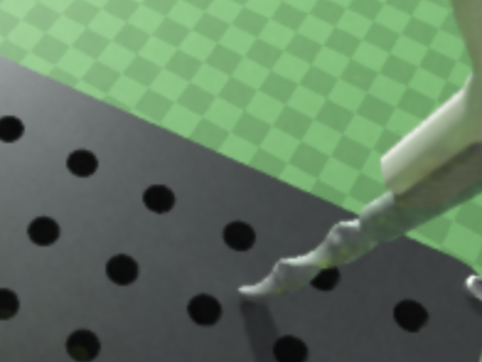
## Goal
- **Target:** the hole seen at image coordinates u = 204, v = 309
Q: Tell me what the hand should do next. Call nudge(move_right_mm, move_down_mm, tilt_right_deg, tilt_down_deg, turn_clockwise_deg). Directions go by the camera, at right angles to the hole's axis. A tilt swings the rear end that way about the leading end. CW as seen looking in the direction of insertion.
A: nudge(-11.1, 3.1, -9, 1, 0)
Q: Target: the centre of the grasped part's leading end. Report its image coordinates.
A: (252, 295)
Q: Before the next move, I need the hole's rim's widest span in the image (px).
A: 36 px
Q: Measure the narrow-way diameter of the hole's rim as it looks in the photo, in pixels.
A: 32 px
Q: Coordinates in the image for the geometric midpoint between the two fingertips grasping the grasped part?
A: (461, 179)
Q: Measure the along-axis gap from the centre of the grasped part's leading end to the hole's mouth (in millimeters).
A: 0.8 mm
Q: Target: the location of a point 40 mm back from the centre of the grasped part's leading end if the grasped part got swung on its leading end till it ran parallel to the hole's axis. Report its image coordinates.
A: (343, 224)
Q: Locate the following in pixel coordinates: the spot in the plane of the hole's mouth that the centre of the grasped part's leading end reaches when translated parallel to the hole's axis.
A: (250, 296)
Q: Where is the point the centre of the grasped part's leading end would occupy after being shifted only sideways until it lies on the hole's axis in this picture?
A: (205, 308)
